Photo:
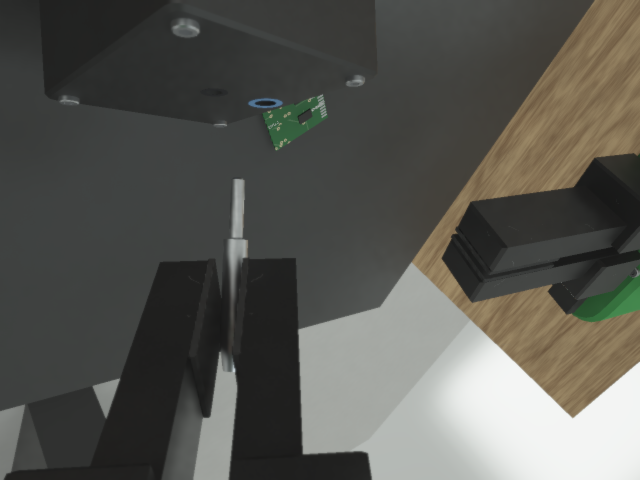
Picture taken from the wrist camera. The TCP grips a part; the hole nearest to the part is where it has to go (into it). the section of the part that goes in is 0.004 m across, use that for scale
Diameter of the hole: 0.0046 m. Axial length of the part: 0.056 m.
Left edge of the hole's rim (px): [206, 92]
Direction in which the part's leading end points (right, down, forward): [0.03, -1.00, 0.04]
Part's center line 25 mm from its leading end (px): [234, 263]
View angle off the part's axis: 81 deg
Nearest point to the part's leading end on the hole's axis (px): [218, 179]

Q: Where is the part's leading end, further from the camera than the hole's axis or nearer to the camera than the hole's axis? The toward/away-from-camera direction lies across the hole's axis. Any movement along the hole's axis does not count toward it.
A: Nearer
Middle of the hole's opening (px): [214, 92]
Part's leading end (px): [238, 178]

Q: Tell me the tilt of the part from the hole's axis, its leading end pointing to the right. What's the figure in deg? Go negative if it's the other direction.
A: 5

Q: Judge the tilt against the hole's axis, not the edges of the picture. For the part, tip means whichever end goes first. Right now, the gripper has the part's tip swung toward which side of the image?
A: Right
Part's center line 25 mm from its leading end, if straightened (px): [242, 263]
